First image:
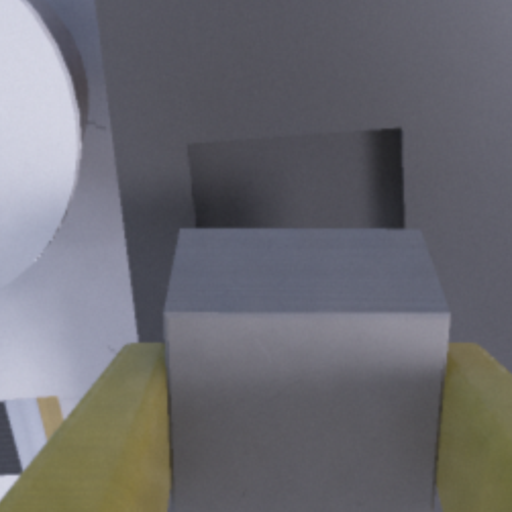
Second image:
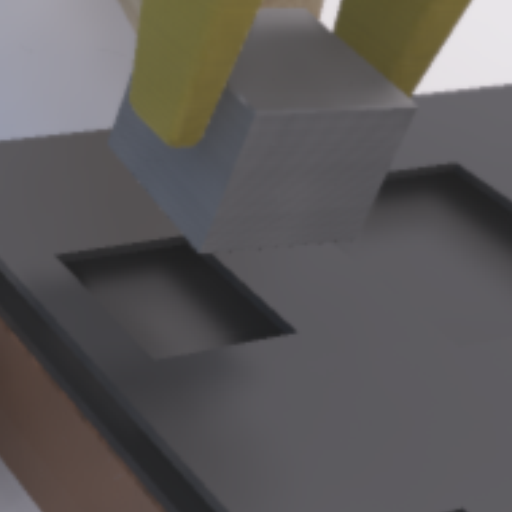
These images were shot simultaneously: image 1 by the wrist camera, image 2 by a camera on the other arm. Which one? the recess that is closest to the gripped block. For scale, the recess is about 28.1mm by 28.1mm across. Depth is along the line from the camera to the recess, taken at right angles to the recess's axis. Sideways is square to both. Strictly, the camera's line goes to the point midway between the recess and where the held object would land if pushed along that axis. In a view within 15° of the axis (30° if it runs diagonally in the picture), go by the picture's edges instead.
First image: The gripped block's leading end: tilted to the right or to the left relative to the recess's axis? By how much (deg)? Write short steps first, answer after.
Leading end at [298, 335]
20 mm back along its center line: [302, 418]
If it were straight, that would be at [301, 406]
The difference has a component of 0.2 px to the right
At about 9.72 px/mm, that's 0.2 / 9.72 = 0.0 mm
Its tail end leans asin(0.0 / 20) = 0° that way
=> 0°

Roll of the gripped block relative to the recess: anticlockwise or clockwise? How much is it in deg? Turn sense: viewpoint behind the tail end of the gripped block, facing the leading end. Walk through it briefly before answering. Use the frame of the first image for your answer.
Across its leading end, its midline runs from [187, 335] to [408, 336]
Matched to the recess, that would run from [187, 343] to [409, 328]
So it's rolled about 5° clockwise
=> clockwise, 5°

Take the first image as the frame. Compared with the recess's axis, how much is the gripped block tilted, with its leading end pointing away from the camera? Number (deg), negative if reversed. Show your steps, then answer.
Leading end at [298, 335]
20 mm back along its center line: [302, 418]
If it were straight, that would be at [301, 406]
The difference has a component of 12.1 px further from the camera
At about 8.81 px/mm, that's 12.1 / 8.81 = 1.4 mm
Its tail end leans asin(1.4 / 20) = 4° that way, so its leading end points nearer to the camera
=> -4

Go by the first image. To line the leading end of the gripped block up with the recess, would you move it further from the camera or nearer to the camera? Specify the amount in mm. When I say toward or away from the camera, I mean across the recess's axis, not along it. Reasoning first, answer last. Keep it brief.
The first image: leading end at [298, 335], recess at [300, 239]
The second image: leading end at [227, 193], recess at [173, 292]
Let g be the gap along the axis, d the offset away from the first image's camera, and s the offset to the right in the first image
s ≈ -1.2 mm
In the first image it looks 11.3 mm out along the axis: 0.28 g + 0.96 d + 0.01 s = 11.3
In the second image it looks 16.8 mm out along the axis: 0.85 g - 0.37 d + 0.38 s = 16.8
Solving: g = 22.6 mm, d = 5.2 mm
=> nearer, 5.2 mm

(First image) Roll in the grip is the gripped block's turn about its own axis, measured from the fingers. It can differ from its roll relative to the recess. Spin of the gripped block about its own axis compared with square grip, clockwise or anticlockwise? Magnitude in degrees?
0°

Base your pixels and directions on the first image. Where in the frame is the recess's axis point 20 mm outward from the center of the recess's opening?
[304, 287]

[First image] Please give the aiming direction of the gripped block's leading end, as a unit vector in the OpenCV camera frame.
[0.01, -0.45, 0.89]

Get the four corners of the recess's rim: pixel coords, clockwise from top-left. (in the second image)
[54, 254], [190, 234], [298, 332], [154, 360]

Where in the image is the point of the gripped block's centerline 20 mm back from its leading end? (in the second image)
[272, 81]

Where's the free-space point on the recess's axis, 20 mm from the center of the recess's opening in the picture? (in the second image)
[207, 188]

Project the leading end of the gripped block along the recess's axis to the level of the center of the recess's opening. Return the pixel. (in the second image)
[187, 312]

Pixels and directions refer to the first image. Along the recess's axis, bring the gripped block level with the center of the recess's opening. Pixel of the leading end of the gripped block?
[294, 276]

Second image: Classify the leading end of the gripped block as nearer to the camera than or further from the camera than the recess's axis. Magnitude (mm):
nearer, 4.4 mm

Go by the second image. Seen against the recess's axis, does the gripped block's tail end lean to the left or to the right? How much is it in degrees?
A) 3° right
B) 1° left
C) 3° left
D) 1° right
A
